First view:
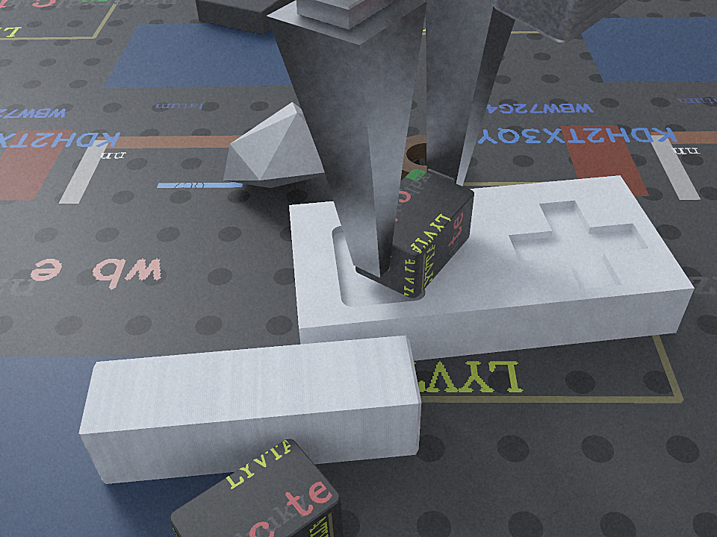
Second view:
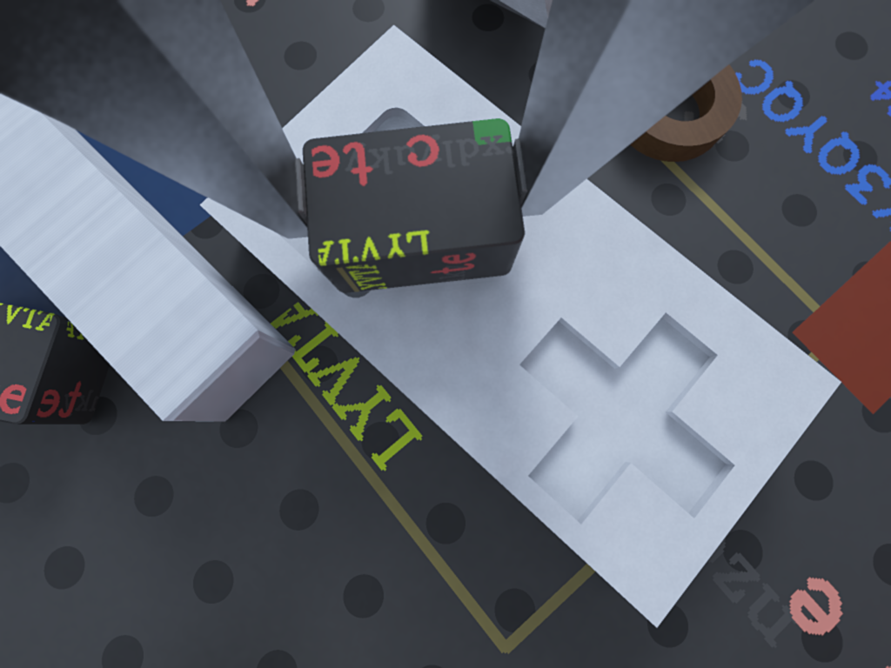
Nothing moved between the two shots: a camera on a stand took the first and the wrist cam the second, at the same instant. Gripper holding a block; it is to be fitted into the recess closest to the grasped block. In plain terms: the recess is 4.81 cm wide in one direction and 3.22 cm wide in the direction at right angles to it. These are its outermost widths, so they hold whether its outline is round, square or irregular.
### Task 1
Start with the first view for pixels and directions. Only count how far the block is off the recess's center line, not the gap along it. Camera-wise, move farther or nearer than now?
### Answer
Nearer
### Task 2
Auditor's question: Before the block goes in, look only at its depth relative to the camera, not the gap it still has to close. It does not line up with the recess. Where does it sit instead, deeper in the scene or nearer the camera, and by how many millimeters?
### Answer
Deeper in the scene, 3 mm
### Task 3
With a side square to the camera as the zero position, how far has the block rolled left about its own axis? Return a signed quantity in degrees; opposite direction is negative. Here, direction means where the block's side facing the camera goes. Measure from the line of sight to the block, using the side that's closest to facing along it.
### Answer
30
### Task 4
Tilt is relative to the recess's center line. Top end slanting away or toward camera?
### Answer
toward
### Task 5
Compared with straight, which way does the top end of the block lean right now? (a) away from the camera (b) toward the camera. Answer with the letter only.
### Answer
b
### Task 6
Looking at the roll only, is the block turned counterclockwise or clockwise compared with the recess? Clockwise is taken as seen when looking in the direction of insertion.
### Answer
Clockwise
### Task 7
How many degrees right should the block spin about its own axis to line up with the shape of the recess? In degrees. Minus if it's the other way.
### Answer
42
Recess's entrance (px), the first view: [376, 261]
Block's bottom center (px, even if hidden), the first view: [413, 253]
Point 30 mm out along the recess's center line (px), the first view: [376, 201]
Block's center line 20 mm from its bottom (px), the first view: [415, 214]
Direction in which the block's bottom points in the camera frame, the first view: [0.02, 0.71, 0.70]
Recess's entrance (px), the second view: [376, 198]
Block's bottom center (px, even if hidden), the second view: [419, 231]
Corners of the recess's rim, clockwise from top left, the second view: [267, 224], [394, 101], [483, 174], [356, 305]
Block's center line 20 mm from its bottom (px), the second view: [412, 195]
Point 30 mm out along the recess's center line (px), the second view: [355, 129]
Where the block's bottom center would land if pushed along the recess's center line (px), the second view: [419, 234]
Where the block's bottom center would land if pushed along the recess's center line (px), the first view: [413, 256]
